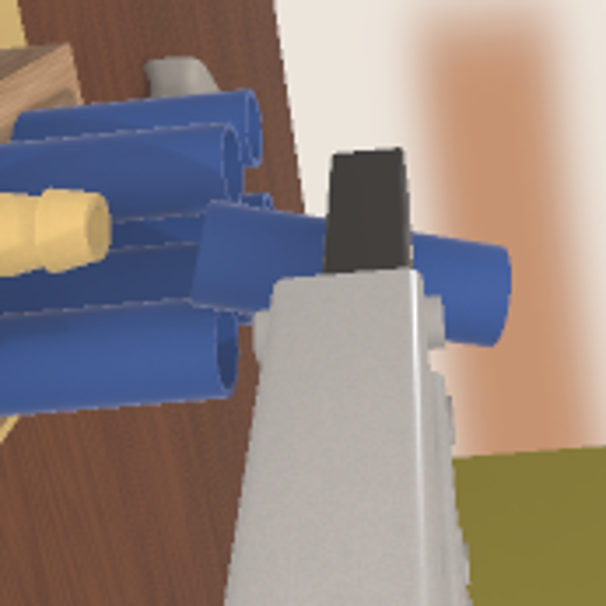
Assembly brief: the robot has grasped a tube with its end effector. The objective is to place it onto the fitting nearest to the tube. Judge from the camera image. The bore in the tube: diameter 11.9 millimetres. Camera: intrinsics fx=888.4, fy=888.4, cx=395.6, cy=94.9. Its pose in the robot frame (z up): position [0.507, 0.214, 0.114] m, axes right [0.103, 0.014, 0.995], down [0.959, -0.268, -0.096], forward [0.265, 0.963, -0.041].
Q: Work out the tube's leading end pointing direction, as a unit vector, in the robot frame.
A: [-0.30, -0.10, -0.95]

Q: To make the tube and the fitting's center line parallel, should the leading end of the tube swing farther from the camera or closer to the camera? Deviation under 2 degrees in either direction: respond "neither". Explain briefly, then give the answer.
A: If it were straight, the tube would be seen about 75° from end-on
It's seen about 87° from end-on
Its back end leans 87 - 75 = 12° farther from the camera, so its leading end points closer to the camera
So: Farther

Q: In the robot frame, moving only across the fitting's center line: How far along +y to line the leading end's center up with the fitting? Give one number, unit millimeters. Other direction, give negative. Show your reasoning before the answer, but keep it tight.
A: Move down in the image ≈ -4.7 mm, along [0.92, -0.39, 0.00]
Move farther from the camera ≈ 1.1 mm, along [0.39, 0.92, 0.00]
y: -4.7 × -0.39 + 1.1 × 0.92 = 2.8 mm
So: 2.8

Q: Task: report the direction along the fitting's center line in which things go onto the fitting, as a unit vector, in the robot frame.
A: [0.00, 0.00, -1.00]

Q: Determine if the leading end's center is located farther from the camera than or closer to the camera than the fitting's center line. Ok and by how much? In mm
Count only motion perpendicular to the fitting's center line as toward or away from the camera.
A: 1.1 mm closer

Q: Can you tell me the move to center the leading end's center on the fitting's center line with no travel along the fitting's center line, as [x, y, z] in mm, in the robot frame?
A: [-3.9, 2.8, 0.0]

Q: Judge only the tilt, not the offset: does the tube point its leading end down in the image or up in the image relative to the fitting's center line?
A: Up
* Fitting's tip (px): (98, 226)
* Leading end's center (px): (200, 252)
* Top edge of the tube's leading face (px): (210, 199)
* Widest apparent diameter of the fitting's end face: 66 px
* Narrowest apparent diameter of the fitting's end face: 25 px
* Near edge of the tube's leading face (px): (197, 256)
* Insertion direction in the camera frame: [-0.99, 0.10, 0.04]
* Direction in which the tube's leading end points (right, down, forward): [-0.97, -0.17, -0.14]
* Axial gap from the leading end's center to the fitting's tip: 14.0 mm
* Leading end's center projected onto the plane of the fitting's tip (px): (97, 261)
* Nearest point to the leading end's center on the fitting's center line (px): (200, 216)
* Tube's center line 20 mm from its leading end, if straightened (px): (349, 238)
